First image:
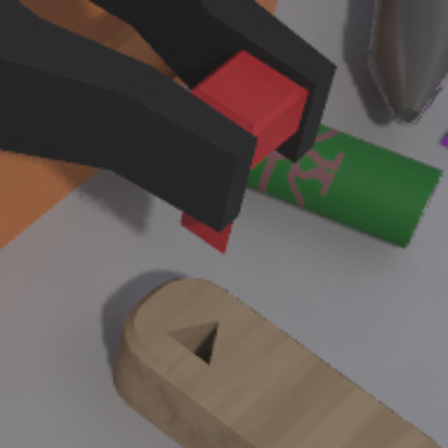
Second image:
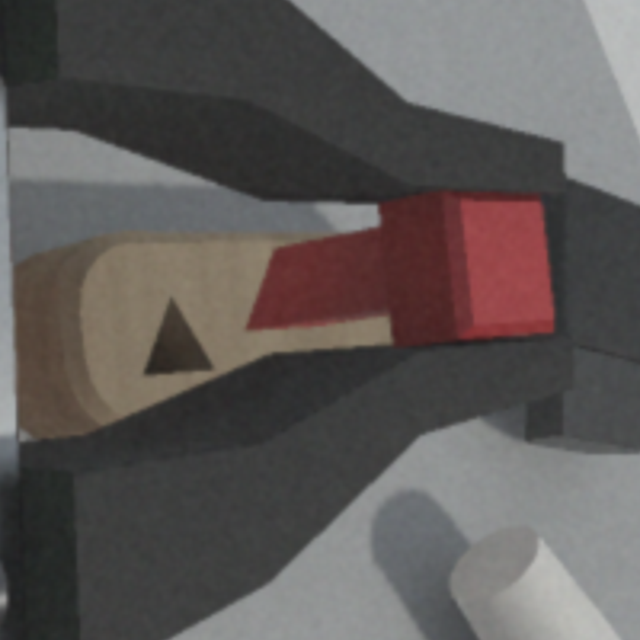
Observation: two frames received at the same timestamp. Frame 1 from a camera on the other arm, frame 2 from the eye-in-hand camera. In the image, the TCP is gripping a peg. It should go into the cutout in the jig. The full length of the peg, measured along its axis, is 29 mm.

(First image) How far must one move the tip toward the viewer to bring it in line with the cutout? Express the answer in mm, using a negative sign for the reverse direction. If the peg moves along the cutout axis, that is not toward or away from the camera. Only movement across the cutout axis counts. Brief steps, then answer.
The first image: tip at [212, 230], cutout at [197, 339]
The second image: tip at [279, 302], cutout at [176, 347]
Let g be the gap along the axis, d the offset away from the first image's camera, and s the offset to the right in the first image
s ≈ -2.9 mm
In the first image it looks 16.3 mm out along the axis: 0.64 g + 0.76 d + 0.01 s = 16.3
In the second image it looks 9.9 mm out along the axis: 0.62 g - 0.27 d + 0.74 s = 9.9
Solving: g = 21.1 mm, d = 3.7 mm
=> 3.7
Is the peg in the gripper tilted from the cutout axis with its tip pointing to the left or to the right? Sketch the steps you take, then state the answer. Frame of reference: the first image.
Tip at [212, 230]
20 mm back along its center line: [236, 134]
If it were straight, that would be at [242, 134]
The difference has a component of 5.2 px to the left
At about 7.03 px/mm, that's 5.2 / 7.03 = 0.7 mm
Its tail end leans asin(0.7 / 20) = 2° that way, so its tip points to the right
=> right
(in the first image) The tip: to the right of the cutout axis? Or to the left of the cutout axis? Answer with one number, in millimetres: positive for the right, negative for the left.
-2.9
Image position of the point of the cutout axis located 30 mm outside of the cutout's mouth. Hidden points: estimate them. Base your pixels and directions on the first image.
[239, 211]
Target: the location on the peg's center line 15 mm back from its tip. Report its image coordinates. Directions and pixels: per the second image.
[390, 282]
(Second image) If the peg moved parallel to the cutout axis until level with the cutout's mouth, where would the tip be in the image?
[141, 331]
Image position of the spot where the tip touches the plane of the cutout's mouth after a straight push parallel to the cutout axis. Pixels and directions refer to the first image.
[185, 318]
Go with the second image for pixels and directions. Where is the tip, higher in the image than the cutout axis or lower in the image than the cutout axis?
higher
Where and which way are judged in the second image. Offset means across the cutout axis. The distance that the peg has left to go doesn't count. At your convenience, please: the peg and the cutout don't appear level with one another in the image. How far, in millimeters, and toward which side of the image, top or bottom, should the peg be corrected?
Toward the bottom, 2.3 mm
